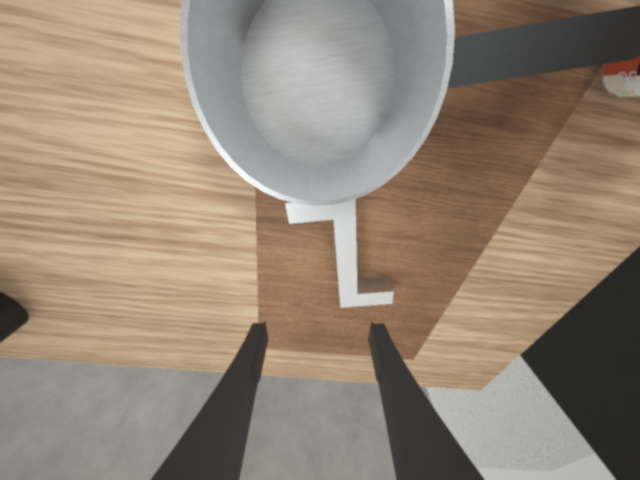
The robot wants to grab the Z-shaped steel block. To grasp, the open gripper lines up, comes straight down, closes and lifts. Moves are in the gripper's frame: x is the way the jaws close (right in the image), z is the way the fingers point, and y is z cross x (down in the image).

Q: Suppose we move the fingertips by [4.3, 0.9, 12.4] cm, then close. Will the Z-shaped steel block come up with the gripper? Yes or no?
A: Yes

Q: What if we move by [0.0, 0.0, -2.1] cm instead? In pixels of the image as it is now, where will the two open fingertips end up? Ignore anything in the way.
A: [259, 364] and [376, 364]

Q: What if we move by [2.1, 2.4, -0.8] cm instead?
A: [300, 363] and [398, 363]

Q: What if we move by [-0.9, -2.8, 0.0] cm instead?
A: [245, 299] and [359, 299]

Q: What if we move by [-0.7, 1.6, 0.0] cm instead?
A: [260, 345] and [356, 345]

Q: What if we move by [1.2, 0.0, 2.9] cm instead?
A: [291, 295] and [377, 295]

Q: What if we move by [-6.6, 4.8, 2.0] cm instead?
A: [197, 344] and [276, 344]

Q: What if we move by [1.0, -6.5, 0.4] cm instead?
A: [272, 240] and [403, 240]

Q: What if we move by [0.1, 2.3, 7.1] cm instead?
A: [285, 279] and [353, 279]
